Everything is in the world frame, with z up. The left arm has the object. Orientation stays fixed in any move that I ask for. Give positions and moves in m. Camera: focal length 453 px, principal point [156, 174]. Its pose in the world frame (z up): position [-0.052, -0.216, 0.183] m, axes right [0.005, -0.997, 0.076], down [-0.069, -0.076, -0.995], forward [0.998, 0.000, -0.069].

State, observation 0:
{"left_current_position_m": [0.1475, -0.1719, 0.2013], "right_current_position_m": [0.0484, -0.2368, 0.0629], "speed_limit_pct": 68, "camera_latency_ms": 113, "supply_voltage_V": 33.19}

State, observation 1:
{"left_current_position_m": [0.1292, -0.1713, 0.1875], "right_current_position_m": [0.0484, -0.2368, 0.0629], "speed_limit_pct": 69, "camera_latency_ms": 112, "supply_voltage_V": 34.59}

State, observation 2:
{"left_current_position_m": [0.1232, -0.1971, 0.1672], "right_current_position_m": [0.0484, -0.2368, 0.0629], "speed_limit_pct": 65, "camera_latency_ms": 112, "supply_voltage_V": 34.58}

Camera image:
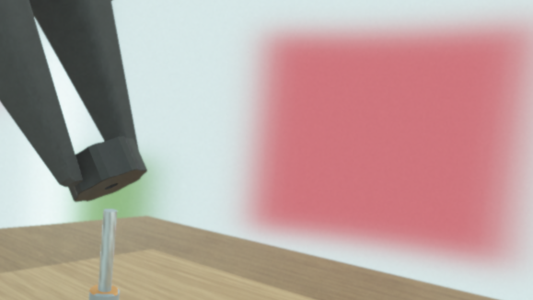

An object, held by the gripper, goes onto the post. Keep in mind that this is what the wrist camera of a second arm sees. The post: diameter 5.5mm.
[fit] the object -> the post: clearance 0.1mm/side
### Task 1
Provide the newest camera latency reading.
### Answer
112 ms
